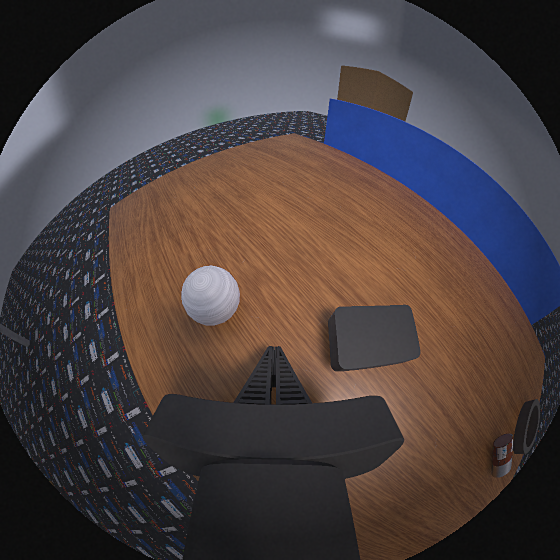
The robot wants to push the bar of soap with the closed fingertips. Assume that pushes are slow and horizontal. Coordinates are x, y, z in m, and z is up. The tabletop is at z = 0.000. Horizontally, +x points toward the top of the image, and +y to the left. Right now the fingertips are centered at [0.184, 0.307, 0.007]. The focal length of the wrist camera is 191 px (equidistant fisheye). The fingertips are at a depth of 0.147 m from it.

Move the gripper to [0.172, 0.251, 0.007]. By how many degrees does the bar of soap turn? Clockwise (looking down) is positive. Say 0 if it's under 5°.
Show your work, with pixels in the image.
The push goes from [274, 352] to [342, 364].
In the image, it goes mostly right.
The center of mass is at [375, 337].
The push's line passes below the center of mass.
Pushing right, below the center of mass, turns it counterclockwise.
Answer: -13
